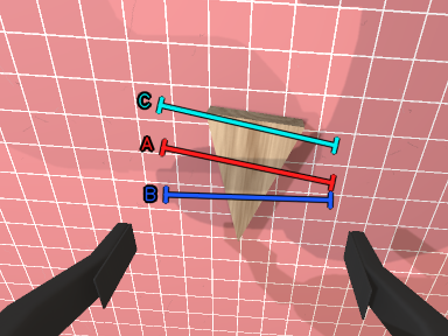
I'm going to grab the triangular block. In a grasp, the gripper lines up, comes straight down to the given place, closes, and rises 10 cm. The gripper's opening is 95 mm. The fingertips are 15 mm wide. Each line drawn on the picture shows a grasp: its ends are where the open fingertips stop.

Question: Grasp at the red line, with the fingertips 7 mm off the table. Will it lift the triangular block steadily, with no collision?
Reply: Yes
